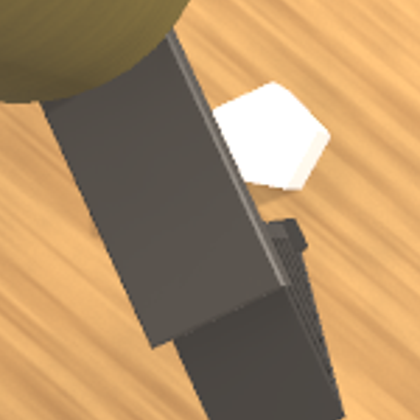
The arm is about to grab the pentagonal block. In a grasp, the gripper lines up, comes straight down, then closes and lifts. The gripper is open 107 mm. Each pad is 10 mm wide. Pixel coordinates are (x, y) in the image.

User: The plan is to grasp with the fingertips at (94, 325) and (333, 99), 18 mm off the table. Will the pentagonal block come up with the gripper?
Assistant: Yes.
